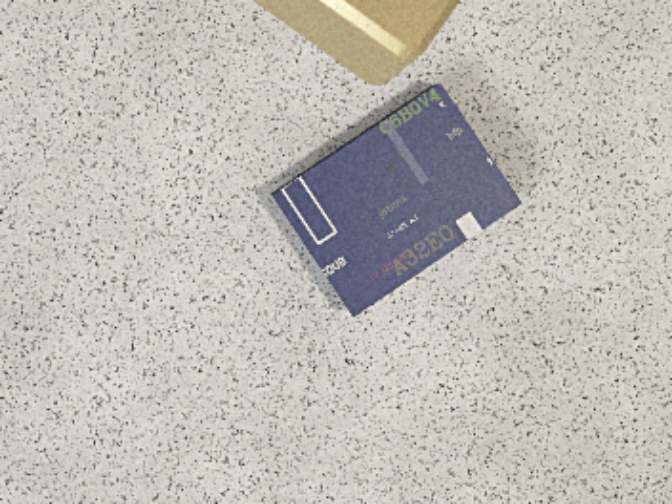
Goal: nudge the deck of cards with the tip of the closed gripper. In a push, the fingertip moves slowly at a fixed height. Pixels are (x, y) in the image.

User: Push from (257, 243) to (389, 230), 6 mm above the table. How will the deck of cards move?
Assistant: It slides, and turns counterclockwise by about 20° (seen from above).
